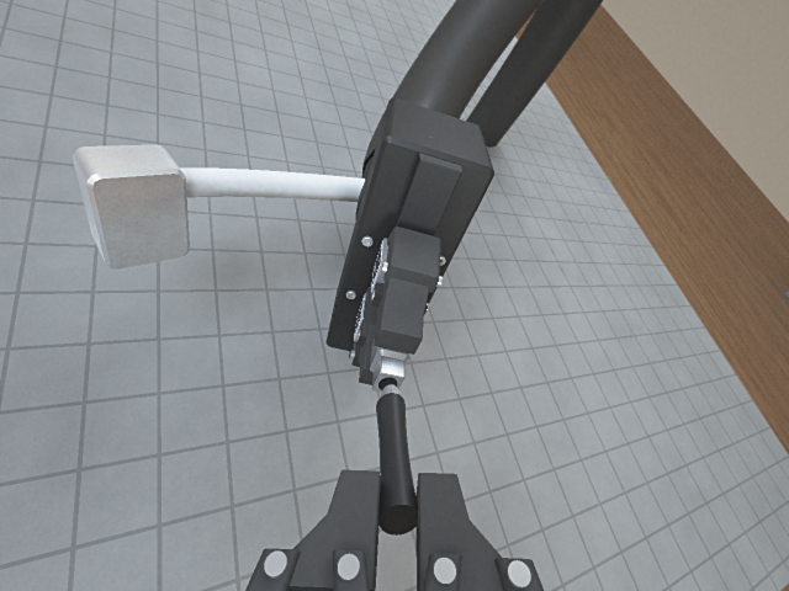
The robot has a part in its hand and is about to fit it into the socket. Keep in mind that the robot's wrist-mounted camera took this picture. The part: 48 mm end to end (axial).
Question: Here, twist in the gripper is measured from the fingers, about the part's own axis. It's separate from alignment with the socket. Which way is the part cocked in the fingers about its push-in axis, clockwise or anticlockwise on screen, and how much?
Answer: clockwise, 15°

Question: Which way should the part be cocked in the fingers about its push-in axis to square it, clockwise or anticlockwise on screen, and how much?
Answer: anticlockwise, 15°
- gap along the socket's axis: 5.2 mm
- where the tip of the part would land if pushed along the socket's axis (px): (390, 381)

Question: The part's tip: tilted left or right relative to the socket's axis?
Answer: left

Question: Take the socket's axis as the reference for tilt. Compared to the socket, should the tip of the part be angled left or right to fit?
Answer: Right.
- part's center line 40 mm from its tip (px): (397, 492)

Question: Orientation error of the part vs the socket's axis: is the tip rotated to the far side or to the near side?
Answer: far side
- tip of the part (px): (389, 393)
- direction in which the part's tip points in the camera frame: [-0.06, -0.42, 0.90]

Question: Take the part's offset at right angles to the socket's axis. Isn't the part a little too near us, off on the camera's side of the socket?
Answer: Yes

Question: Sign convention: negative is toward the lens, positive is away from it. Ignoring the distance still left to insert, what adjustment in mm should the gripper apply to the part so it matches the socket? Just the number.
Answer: 2.3
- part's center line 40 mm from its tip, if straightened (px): (383, 517)

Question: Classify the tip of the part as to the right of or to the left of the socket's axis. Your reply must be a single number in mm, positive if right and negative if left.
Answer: 0.8

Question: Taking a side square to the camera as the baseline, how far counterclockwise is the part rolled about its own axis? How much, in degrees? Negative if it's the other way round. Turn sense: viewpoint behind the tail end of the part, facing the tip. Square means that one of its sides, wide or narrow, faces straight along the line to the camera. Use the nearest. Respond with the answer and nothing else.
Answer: -19
